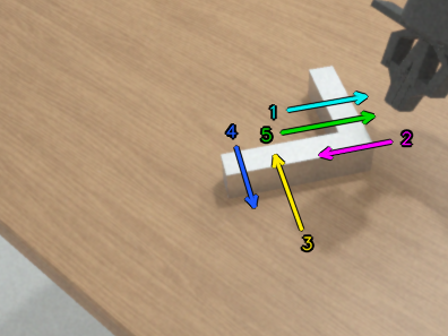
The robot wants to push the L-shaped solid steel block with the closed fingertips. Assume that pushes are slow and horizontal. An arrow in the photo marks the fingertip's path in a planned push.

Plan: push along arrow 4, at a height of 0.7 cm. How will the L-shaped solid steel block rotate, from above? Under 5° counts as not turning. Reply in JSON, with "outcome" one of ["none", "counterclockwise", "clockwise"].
{"outcome": "counterclockwise"}
